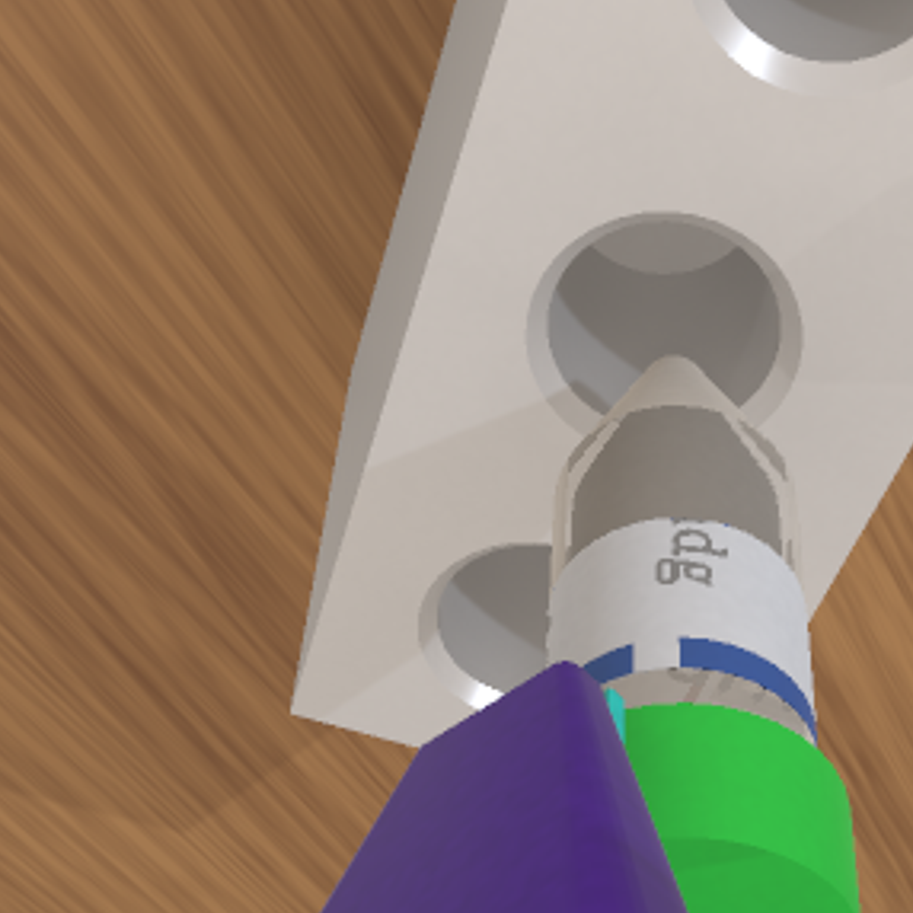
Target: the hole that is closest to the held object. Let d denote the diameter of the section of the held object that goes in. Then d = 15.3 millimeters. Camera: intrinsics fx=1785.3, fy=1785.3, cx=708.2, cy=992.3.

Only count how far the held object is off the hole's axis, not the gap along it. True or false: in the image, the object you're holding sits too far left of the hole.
False

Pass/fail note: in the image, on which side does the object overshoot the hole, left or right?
Right

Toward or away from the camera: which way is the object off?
Away from the camera

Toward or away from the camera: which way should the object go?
Toward the camera

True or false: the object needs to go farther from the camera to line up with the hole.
False
